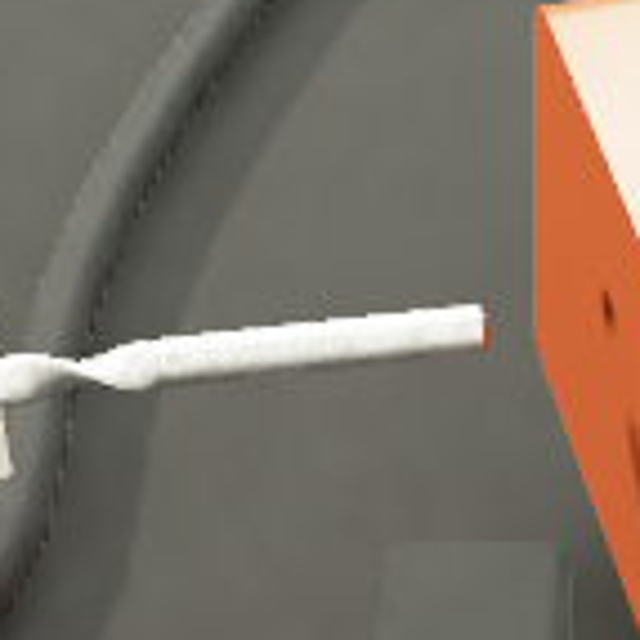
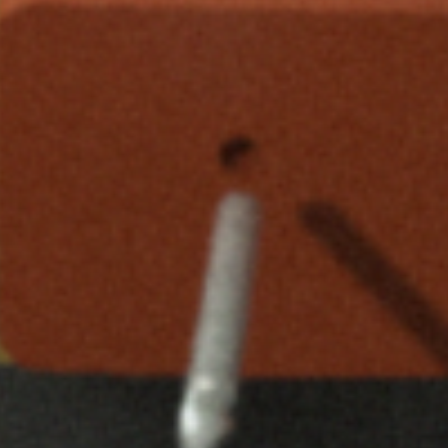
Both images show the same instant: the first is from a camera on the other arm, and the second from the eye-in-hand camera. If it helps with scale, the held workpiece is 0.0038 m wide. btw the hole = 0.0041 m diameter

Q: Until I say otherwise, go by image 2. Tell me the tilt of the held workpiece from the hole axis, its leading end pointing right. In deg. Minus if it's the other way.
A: +6.8
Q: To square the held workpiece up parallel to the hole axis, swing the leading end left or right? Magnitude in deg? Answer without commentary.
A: Left, 6.8°
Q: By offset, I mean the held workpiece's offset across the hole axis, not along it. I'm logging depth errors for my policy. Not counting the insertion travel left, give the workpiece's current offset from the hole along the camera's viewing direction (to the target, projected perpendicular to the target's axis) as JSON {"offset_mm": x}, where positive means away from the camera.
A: {"offset_mm": -1.0}
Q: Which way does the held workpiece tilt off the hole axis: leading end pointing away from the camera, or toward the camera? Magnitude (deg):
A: Away, 0.9°
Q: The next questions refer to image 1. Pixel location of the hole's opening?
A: (608, 314)
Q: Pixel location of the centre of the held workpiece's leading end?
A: (484, 328)
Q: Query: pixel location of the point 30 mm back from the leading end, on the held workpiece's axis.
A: (93, 371)
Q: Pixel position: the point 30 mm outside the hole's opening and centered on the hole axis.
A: (230, 392)
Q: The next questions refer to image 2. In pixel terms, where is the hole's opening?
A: (240, 155)
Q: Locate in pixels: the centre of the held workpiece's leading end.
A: (241, 209)
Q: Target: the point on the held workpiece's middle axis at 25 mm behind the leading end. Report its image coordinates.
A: (211, 396)
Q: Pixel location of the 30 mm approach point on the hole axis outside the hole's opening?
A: (251, 367)
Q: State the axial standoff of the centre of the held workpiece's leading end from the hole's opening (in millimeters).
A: 10.0 mm
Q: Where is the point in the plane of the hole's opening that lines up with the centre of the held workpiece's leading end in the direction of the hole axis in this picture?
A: (238, 146)
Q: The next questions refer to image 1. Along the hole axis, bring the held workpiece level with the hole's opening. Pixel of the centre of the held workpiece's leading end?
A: (608, 303)
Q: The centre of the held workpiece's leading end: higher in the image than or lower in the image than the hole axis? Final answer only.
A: Higher
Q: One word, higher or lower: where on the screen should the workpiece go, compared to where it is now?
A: lower
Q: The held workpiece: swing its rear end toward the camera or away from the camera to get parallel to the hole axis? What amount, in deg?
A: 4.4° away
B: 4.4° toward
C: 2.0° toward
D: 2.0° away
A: B
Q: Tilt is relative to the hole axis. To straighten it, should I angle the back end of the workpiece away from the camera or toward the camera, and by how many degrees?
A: Toward the camera, 4.4 degrees
